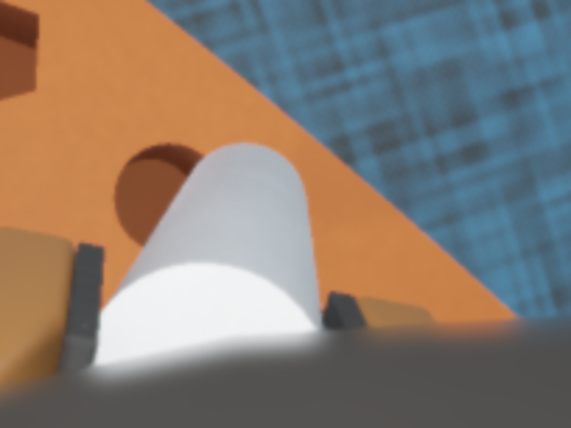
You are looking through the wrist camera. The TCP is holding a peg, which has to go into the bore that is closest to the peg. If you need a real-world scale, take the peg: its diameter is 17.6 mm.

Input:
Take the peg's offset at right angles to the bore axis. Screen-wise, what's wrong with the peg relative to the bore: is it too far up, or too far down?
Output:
It's too far down on the screen.
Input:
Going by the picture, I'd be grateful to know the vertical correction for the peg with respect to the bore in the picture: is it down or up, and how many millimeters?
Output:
Up, 1.6 mm
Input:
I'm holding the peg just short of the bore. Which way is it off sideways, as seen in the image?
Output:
Right.
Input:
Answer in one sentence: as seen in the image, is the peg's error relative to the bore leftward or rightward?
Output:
Its error is rightward.
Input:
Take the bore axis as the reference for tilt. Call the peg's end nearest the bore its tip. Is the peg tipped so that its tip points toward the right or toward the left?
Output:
Its tip points toward the right.
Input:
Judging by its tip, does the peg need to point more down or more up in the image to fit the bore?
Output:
down
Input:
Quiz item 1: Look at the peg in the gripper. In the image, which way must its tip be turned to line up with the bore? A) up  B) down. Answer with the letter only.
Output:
B
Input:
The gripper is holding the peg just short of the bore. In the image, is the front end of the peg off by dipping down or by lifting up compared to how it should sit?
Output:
up
